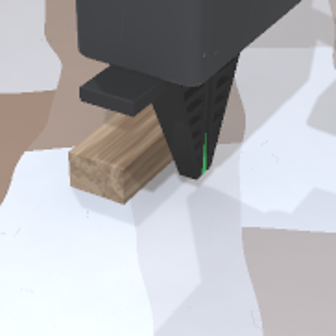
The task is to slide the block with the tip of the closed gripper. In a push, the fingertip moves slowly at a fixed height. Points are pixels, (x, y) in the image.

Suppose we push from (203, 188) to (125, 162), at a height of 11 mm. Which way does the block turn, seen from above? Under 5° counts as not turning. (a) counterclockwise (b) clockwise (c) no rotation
b
